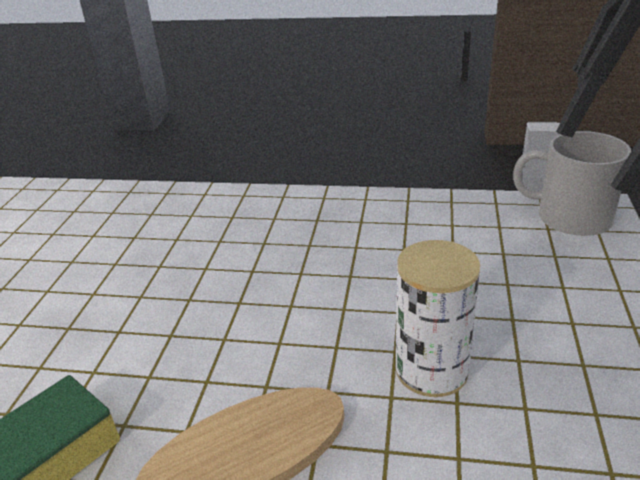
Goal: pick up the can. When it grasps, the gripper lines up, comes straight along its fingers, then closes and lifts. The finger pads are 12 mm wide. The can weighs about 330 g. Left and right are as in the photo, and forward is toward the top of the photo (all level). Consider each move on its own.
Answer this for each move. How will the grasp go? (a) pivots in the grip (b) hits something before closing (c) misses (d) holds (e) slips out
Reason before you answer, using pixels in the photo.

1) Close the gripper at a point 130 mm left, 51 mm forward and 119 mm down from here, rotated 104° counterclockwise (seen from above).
Open fingertips: (360, 270) and (442, 248)
Their height above the table: 87 mm
Way in: clear.
Between the pads: nothing. They close 22 mm to the side of it.
Answer: c

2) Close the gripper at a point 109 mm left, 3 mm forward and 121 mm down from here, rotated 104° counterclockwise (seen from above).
Open fingertips: (387, 305) and (474, 280)
Their height above the table: 85 mm
Way in: clear.
The fingers overlap it by 42 mm from their tips.
Width at the pads: 65 mm
Once gripped, the pads press on it about 5° from head-on.
Weight: about 330 g
Center of mass: (434, 319)
The pads can hold that.
Answer: d

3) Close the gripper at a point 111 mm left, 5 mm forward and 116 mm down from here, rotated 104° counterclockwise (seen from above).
Open fingertips: (385, 299) and (473, 275)
Their height above the table: 90 mm
Way in: clear.
The fingers overlap it by 36 mm from their tips.
Width at the pads: 64 mm
Once gripped, the pads press on it about 5° from head-on.
Weight: about 330 g
Center of mass: (434, 319)
The pads can hold that.
Answer: d

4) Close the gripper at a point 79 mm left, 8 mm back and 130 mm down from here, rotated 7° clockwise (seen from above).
Open fingertips: (479, 341) and (462, 277)
Their height above the table: 76 mm
Way in: clear.
The fingers overlap it by 29 mm from their tips.
They meet a corner or a slope.
That's too steep for friction to hold.
Answer: e

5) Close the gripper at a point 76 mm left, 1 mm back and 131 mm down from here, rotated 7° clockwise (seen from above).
Open fingertips: (481, 336) and (464, 273)
Their height above the table: 75 mm
Way in: clear.
The fingers overlap it by 21 mm from their tips.
They meet a corner or a slope.
That's too steep for friction to hold.
Answer: e

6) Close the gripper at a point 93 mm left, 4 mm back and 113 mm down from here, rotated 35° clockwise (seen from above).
Open fingertips: (435, 318) and (469, 261)
Their height above the table: 94 mm
Way in: clear.
The fingers overlap it by 32 mm from their tips.
Width at the pads: 63 mm
Once gripped, the pads press on it about 15° from head-on.
Weight: about 330 g
Center of mass: (434, 319)
The pads can hold that.
Answer: d
